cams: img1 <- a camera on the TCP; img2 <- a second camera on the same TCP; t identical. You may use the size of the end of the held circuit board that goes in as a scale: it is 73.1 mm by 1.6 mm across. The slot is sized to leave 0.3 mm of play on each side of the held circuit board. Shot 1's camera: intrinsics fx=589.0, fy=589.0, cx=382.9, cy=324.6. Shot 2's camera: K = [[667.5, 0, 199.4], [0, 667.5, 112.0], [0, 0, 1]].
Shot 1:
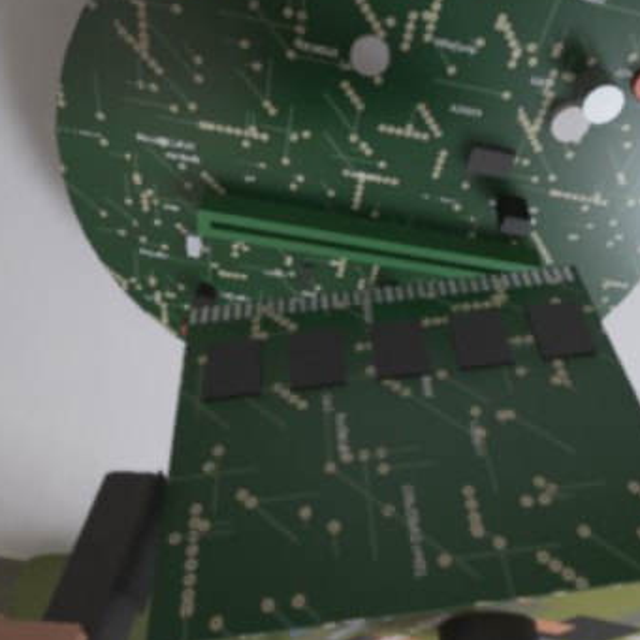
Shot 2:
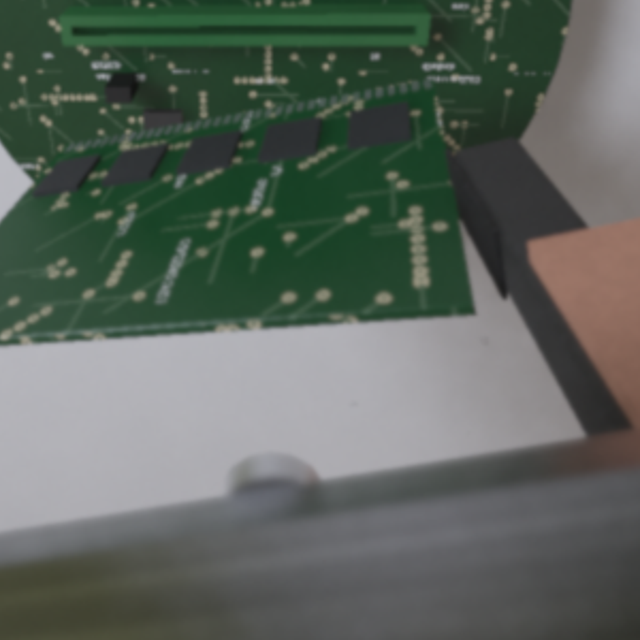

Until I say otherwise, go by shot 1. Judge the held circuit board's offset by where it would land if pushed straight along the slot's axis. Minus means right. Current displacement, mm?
-2 mm
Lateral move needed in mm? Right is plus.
-2 mm
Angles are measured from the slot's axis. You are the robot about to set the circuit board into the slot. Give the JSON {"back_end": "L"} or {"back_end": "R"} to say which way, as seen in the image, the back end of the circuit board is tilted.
{"back_end": "R"}
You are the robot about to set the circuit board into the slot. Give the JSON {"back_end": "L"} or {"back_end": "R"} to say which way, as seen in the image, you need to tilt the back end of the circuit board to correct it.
{"back_end": "L"}
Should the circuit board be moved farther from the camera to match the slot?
Yes
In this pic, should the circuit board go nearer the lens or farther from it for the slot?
Farther
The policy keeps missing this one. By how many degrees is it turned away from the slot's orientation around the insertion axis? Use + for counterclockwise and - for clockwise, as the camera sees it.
15°
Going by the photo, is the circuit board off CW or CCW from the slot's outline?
It's off 15° CCW.
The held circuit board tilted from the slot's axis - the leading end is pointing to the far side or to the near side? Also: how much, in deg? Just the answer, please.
Near side, 1°
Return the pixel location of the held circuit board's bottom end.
(384, 288)
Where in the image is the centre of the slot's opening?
(376, 252)
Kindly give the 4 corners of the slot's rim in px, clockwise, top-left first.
(214, 221), (525, 273), (522, 280), (214, 229)
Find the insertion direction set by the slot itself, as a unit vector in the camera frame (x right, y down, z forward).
[0.00, -0.74, 0.67]
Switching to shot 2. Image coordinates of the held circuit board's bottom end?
(233, 117)
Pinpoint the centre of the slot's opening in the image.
(238, 30)
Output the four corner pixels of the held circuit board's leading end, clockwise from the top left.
(72, 142), (424, 79), (425, 87), (75, 149)
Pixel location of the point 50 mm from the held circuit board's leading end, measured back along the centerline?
(157, 293)
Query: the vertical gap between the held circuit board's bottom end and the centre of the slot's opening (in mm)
22 mm
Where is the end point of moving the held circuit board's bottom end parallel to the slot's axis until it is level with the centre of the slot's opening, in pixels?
(240, 73)
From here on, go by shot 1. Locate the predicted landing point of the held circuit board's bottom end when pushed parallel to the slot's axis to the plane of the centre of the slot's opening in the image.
(384, 217)
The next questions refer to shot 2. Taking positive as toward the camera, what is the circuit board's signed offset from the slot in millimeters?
-10 mm
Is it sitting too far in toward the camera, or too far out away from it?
Too far out away from it
